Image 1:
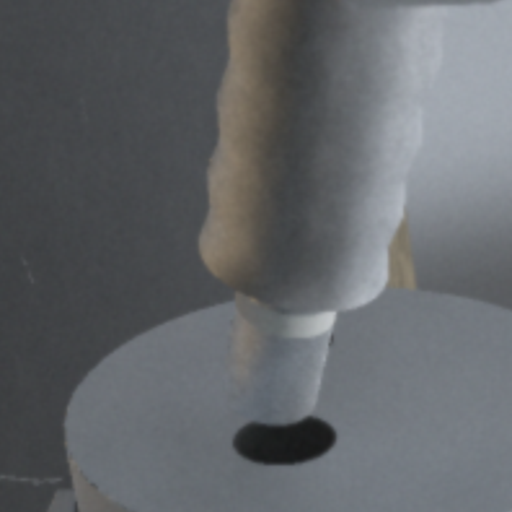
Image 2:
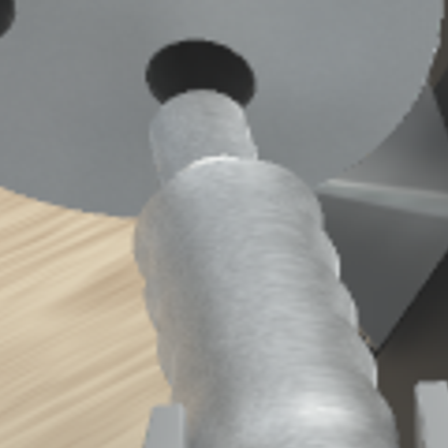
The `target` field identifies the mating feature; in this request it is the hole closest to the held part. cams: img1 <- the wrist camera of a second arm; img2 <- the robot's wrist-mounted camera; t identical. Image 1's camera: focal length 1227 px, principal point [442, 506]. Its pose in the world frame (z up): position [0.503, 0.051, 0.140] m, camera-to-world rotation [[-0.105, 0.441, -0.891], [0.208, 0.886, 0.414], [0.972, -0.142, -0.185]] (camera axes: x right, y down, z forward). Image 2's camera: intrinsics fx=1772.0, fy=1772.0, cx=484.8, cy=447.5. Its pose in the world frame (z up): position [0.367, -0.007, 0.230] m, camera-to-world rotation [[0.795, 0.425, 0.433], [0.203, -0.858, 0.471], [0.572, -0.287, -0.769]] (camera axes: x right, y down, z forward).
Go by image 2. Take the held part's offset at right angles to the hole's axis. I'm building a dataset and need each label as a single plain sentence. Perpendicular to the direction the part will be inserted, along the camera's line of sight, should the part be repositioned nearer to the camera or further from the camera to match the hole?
It should be repositioned nearer to the camera.
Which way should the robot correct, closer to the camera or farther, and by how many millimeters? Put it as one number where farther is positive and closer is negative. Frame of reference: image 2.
-1 mm
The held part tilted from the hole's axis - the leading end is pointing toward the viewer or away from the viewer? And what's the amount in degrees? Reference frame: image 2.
away, 10°
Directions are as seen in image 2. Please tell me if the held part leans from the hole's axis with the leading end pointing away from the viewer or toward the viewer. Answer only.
away
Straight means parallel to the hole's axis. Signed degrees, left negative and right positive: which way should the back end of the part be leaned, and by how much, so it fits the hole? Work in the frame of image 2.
-13°
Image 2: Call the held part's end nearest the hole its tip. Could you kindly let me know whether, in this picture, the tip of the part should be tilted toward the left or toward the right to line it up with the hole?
The tip should be tilted toward the right.
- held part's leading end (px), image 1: [268, 395]
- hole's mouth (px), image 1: [285, 438]
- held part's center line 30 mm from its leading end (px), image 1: [327, 81]
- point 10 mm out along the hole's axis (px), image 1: [276, 340]
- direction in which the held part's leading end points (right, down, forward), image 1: [-0.24, 0.72, 0.65]
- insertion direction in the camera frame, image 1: [0.00, 0.84, 0.55]
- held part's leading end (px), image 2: [197, 129]
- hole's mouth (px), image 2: [200, 80]
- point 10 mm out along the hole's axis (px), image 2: [192, 163]
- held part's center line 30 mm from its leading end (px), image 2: [266, 362]
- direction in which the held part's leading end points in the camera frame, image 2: [-0.28, -0.71, 0.65]
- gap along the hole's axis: 5 mm
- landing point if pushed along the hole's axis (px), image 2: [201, 90]
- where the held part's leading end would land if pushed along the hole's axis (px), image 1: [273, 441]
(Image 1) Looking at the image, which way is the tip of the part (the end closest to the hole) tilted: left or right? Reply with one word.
left
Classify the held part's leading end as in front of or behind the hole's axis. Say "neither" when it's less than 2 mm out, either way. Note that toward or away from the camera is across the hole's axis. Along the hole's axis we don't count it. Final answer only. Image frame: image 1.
neither
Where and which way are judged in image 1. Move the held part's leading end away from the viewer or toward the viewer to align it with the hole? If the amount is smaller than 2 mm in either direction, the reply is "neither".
neither
